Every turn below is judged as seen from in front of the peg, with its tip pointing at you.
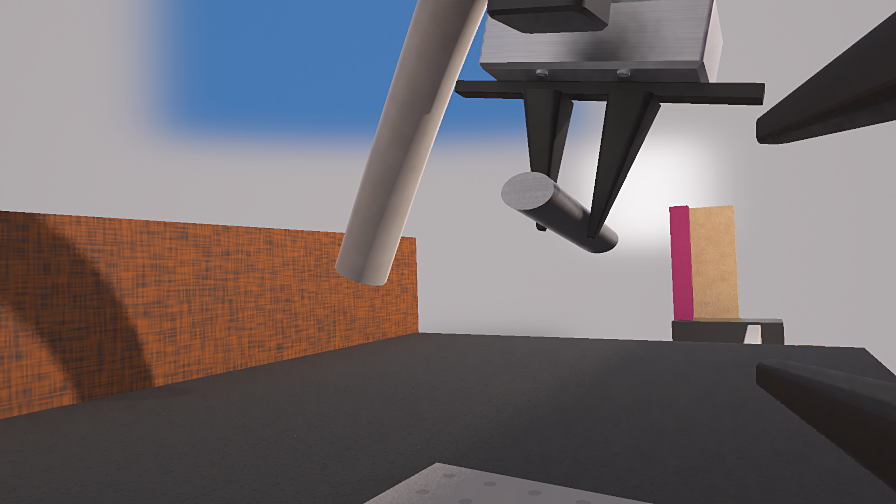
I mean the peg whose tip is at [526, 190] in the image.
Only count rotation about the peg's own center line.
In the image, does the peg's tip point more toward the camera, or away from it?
Toward
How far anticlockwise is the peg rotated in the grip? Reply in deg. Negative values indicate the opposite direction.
12
